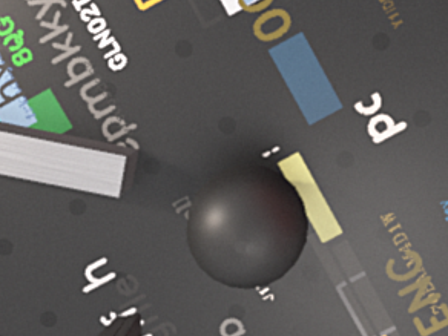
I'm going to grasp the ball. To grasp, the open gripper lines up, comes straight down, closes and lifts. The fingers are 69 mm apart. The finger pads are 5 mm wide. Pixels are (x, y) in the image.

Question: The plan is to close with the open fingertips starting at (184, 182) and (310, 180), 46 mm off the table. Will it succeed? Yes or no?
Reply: No
